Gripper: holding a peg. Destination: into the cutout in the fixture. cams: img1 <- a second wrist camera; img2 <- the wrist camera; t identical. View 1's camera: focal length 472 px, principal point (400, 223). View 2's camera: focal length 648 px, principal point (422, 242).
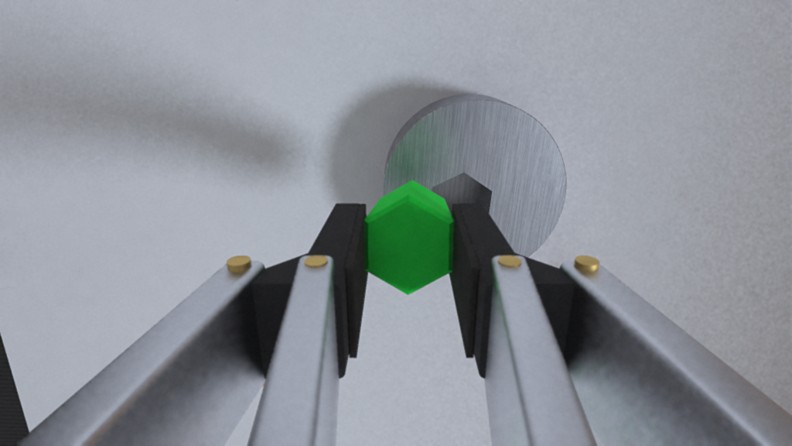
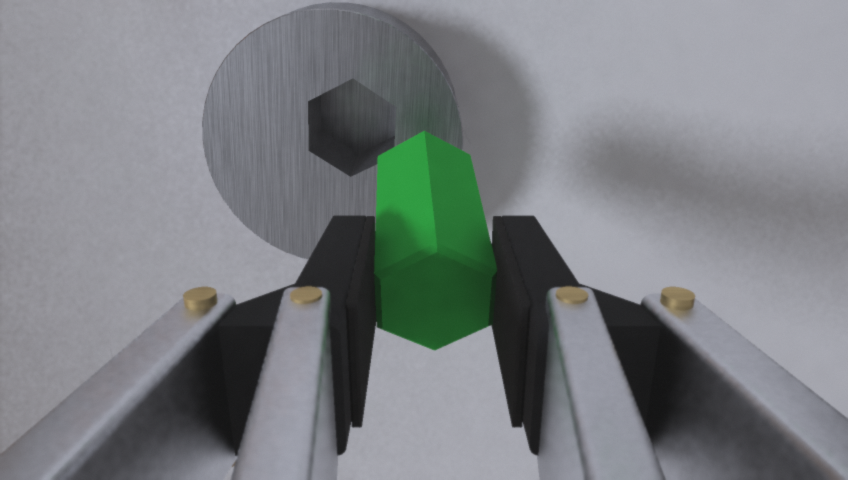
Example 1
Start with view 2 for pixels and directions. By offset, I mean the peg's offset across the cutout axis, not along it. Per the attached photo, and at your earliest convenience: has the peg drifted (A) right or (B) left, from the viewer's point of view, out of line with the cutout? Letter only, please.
A
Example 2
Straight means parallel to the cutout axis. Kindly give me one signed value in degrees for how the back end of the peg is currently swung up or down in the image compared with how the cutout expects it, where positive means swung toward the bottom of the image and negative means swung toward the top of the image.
+10°
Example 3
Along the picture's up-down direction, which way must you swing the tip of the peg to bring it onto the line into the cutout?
Downward
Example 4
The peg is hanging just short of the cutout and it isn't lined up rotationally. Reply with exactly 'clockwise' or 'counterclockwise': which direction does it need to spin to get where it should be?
clockwise
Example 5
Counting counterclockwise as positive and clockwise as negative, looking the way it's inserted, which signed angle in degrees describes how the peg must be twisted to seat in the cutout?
-4°
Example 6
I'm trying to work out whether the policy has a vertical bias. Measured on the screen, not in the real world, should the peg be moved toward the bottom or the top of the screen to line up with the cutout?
Top
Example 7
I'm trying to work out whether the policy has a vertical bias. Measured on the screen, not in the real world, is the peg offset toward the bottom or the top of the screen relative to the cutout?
Bottom
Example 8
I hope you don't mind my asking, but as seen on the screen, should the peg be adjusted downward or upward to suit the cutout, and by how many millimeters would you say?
Upward, 5 mm
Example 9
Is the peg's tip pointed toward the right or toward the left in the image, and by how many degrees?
Toward the left, 3°
